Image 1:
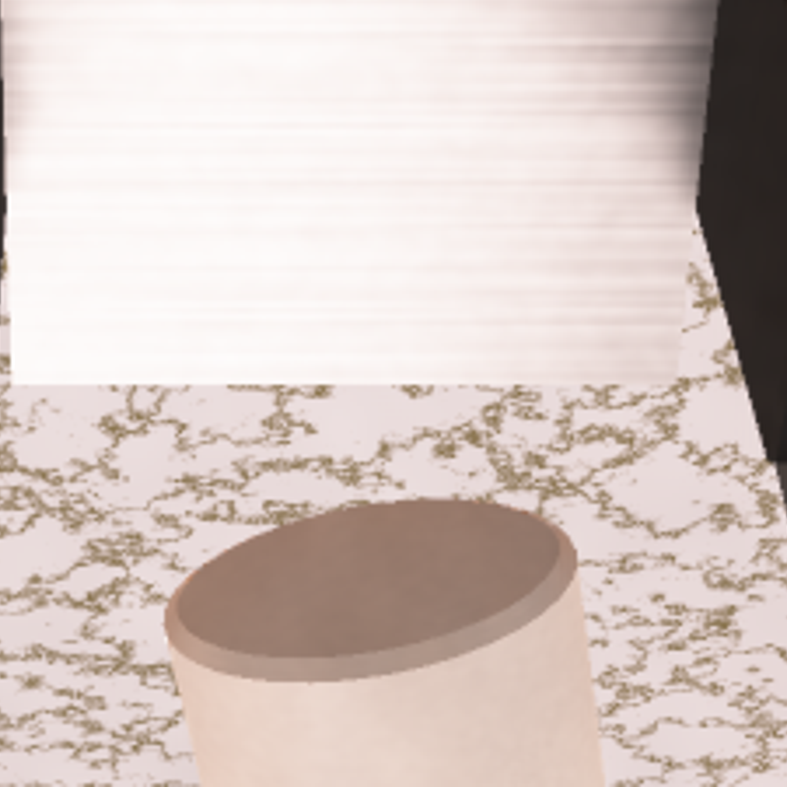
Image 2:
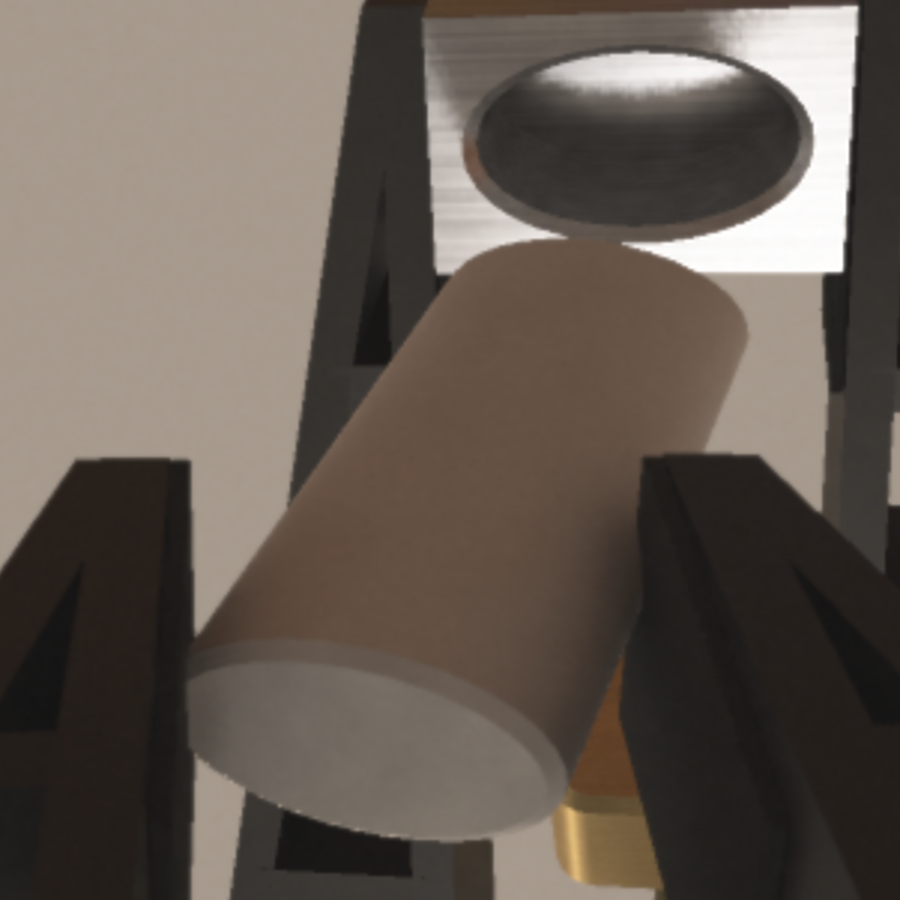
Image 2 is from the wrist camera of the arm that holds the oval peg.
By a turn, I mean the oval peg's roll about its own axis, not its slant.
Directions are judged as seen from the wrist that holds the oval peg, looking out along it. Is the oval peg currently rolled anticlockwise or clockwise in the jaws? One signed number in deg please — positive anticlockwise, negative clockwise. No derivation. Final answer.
+0.4
